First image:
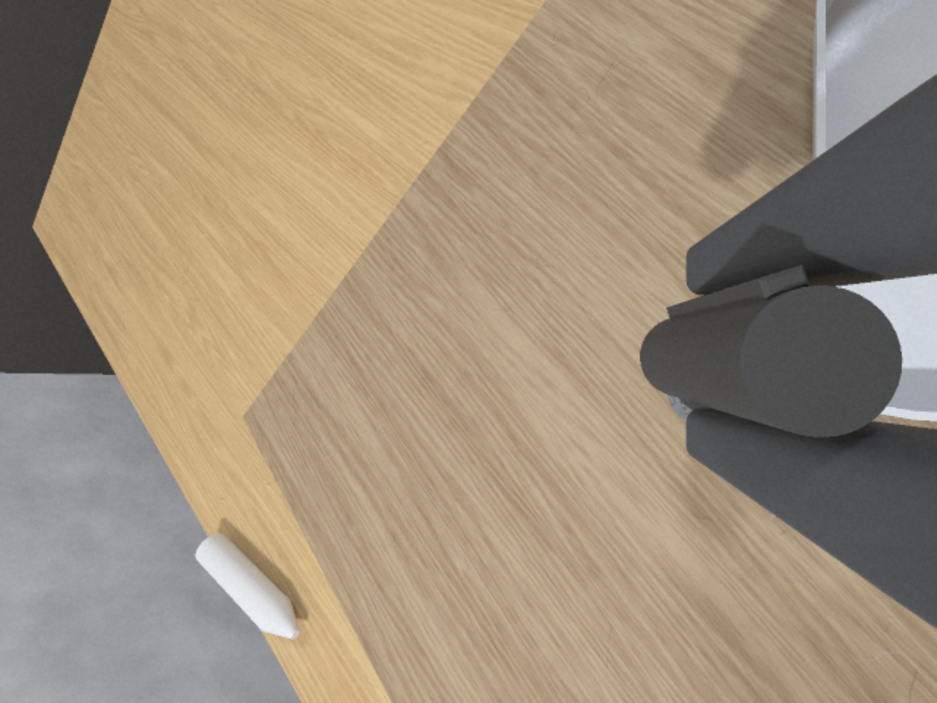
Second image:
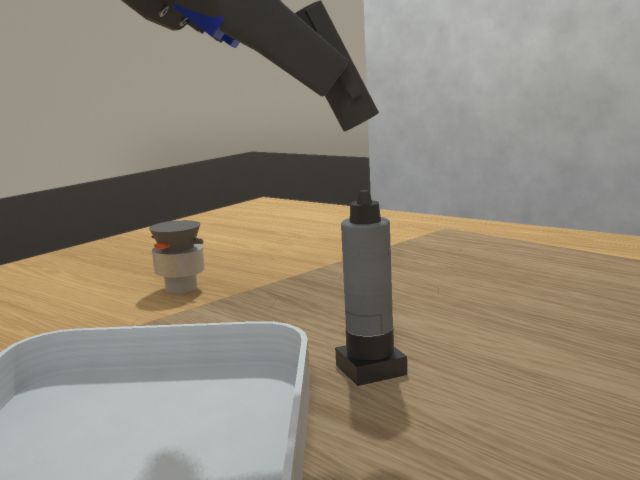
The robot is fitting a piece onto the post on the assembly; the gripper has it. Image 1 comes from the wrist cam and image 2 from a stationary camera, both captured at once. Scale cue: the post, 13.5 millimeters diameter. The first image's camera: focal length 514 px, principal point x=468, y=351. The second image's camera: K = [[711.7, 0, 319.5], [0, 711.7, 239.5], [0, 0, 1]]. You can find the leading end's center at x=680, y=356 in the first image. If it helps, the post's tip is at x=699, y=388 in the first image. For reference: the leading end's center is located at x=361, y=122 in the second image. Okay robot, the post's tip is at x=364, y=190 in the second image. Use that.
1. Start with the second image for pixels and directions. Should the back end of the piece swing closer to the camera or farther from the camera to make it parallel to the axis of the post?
Closer
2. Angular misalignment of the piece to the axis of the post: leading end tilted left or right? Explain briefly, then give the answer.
Leading end at x=361, y=122
30 mm back along its center line: x=326, y=54
If it were straight, that would be at x=358, y=45
The difference has a component of 32.8 px left
At about 2.54 px/mm, that's 32.8 / 2.54 = 12.9 mm
Its back end leans asin(12.9 / 30) = 25° that way, so its leading end points right
=> Right
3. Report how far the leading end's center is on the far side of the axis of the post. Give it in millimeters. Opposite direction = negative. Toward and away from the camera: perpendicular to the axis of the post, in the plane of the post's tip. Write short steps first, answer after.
Leading end at x=361, y=122, post at x=364, y=190
Gap along the axis ≈ 29.2 mm
Pushed straight on, it lands at x=364, y=193
Its miss has a component of 2.9 px closer to the camera
Scale that way ≈ 0.44 px/mm
Offset = 2.9 / 0.44 = 6.6 mm
=> -6.6
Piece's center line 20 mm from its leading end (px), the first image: x=718, y=358
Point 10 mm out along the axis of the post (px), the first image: x=693, y=389
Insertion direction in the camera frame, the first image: [0.52, 0.06, 0.85]
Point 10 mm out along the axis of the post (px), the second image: x=363, y=167
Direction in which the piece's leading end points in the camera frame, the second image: [0.47, 0.87, 0.16]
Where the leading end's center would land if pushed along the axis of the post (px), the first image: x=700, y=362
